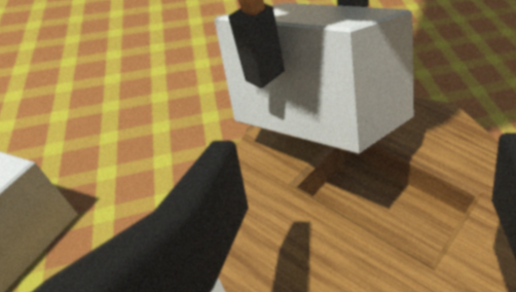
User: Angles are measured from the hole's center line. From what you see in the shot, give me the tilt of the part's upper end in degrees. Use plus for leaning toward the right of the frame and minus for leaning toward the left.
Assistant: -3°

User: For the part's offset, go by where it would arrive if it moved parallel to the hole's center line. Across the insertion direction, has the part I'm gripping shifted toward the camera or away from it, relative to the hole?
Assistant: It has shifted away from the camera.

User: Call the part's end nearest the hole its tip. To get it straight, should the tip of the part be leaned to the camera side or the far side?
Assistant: Lean it 21° to the far side.

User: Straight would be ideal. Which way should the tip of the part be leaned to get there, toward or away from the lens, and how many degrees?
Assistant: Away from the lens, 21°

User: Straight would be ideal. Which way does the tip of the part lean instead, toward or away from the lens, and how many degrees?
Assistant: Toward the lens, 21°

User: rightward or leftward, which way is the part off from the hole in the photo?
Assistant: leftward

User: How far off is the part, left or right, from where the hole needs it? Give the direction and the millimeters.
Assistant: 22 mm left

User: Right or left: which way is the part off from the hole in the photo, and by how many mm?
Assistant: Left, 22 mm
